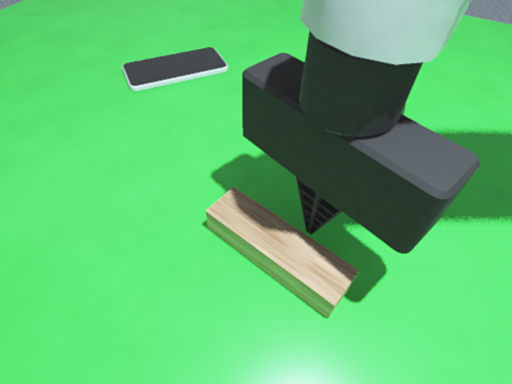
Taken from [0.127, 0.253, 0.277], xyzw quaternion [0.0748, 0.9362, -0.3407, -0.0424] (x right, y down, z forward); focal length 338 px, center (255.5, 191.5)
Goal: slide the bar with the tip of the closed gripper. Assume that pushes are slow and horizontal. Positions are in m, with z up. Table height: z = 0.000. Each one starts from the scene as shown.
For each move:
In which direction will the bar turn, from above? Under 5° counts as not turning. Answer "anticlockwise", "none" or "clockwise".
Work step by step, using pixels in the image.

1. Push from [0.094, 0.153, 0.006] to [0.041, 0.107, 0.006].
Center of mass: [276, 247]
Path: [265, 309] to [312, 251]
Looking along the push, its line passes 0.026 m right of the center of mass.
Pushing on the right turns it counterclockwise.
Answer: anticlockwise

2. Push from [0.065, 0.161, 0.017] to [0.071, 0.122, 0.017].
Center of mass: [276, 247]
Path: [304, 308] to [285, 264]
Looking along the push, its line passes 0.001 m right of the center of mass.
The fingertip meets that side 58° from head-on, so it slides along it, and the force ends up right of the center of mass.
That turns it counterclockwise.
Answer: anticlockwise

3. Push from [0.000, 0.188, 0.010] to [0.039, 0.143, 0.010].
Center of mass: [276, 247]
Path: [393, 332] to [327, 285]
The line of the push goes through the center of mass.
That leaves almost no lever to turn it.
Answer: none

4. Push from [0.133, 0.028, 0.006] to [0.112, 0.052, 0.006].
Center of mass: [276, 247]
Path: [205, 197] to [228, 213]
Looking along the push, its line passes 0.004 m left of the center of mass.
That leaves almost no lever to turn it.
Answer: none

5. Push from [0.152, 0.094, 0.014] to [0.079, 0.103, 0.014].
Center of mass: [276, 247]
Path: [188, 250] to [272, 248]
Looking along the push, its line passes 0.001 m right of the center of mass.
The fingertip meets that side 48° from head-on, so it slides along it, and the force ends up left of the center of mass.
That turns it clockwise.
Answer: clockwise
